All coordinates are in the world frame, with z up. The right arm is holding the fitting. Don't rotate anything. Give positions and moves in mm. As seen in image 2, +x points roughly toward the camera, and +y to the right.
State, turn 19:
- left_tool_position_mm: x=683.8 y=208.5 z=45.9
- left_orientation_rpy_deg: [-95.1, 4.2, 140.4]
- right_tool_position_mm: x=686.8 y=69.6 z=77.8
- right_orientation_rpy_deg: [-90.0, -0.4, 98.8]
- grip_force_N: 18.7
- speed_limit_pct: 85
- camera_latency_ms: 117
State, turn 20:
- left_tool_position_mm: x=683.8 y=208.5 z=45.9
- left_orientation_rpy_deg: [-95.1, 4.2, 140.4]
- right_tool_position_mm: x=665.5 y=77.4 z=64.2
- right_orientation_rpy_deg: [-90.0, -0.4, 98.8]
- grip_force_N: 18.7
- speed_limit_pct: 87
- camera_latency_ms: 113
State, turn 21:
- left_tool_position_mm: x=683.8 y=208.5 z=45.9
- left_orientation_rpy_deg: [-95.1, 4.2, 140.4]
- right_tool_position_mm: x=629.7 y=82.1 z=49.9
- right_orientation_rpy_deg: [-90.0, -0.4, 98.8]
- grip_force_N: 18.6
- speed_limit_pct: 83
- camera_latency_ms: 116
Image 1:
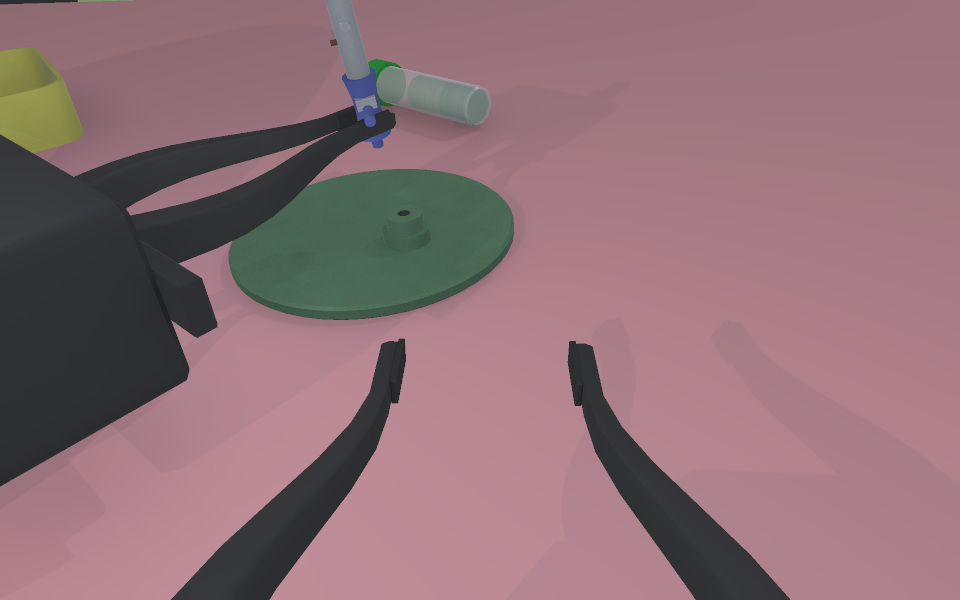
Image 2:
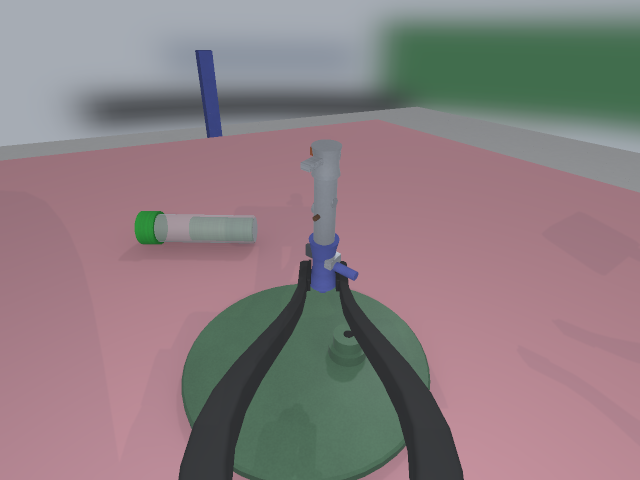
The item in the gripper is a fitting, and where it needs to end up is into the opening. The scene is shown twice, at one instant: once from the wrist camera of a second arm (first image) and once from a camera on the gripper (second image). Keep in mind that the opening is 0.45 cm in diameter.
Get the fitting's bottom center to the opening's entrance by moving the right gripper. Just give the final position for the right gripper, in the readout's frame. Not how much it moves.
x=630.3 y=94.3 z=27.5

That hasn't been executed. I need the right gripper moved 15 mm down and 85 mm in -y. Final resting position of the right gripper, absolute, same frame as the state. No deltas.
x=629.7 y=-2.9 z=34.9

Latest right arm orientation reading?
[-90.0, -0.4, 98.8]
